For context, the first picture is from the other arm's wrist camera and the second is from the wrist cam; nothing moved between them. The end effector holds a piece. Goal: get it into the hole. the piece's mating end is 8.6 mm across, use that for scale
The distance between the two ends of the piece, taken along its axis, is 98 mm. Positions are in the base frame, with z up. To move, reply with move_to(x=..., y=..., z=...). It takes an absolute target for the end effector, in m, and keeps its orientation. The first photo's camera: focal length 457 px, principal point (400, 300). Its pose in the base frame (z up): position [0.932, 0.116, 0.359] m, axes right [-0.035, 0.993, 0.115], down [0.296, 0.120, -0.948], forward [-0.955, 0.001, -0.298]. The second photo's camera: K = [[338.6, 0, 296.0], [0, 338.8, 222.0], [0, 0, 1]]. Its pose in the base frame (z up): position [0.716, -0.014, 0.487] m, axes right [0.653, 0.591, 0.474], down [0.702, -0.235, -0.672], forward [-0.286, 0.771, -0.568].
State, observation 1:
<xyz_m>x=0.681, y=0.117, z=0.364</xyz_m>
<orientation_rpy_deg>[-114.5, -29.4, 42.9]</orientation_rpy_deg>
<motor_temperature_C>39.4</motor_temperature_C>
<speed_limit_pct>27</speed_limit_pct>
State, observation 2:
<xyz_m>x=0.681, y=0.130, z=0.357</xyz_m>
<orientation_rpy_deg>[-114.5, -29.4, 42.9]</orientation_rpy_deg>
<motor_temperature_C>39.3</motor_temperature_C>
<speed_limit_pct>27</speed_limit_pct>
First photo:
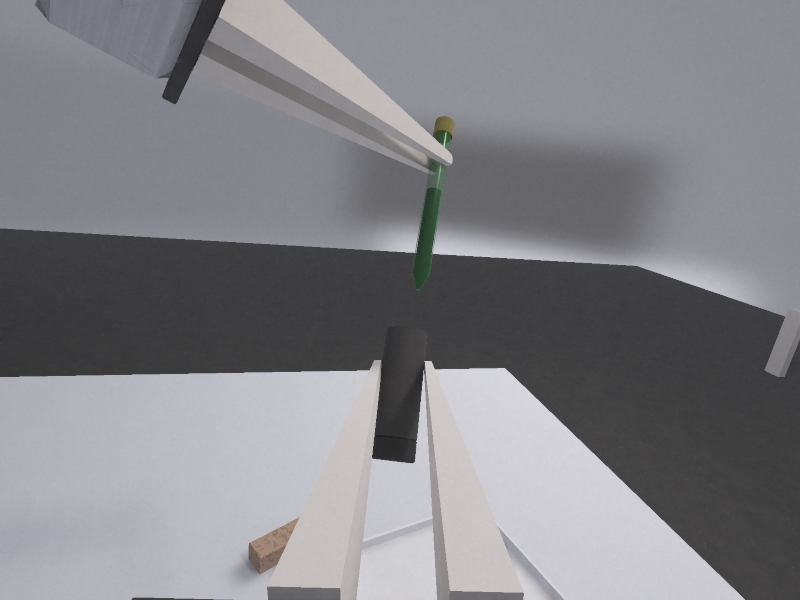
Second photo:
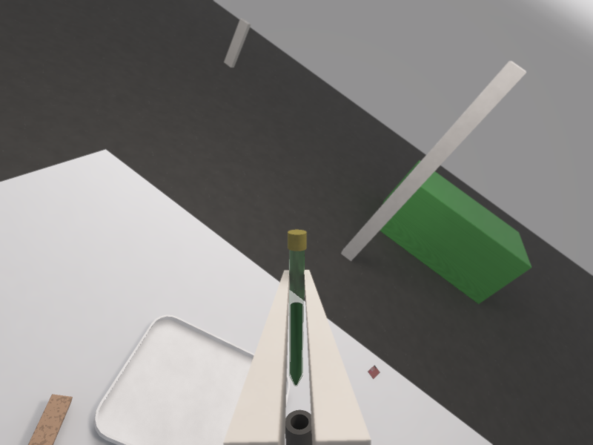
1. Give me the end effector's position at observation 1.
x=0.681, y=0.117, z=0.364
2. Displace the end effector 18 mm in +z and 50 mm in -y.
move_to(x=0.681, y=0.080, z=0.375)
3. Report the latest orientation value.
[-114.5, -29.4, 42.9]
